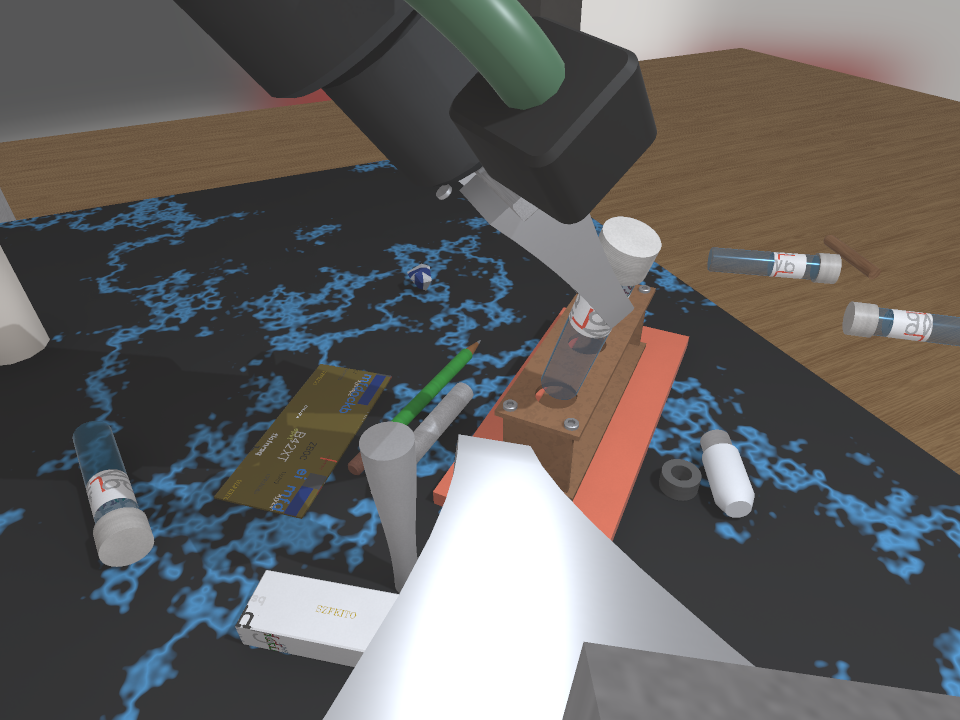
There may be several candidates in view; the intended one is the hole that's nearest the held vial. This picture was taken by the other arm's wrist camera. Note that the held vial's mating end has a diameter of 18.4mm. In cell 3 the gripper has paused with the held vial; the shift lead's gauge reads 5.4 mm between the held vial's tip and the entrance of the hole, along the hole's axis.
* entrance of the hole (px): (556, 394)
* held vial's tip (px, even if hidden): (559, 385)
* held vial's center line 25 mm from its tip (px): (575, 351)
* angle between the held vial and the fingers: 47°
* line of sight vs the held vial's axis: 41°
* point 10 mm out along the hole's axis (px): (557, 378)
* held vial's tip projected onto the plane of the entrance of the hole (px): (558, 394)
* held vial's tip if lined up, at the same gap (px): (556, 385)
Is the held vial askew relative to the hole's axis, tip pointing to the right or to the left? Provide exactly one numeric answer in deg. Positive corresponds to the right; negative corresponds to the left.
-14
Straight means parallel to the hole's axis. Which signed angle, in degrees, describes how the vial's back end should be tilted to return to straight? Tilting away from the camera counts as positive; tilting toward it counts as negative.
+12°
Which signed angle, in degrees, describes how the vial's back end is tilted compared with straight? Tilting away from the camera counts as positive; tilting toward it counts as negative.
-12°
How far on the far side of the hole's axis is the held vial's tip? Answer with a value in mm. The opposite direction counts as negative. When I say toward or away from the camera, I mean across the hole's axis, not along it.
0.7
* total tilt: 18°
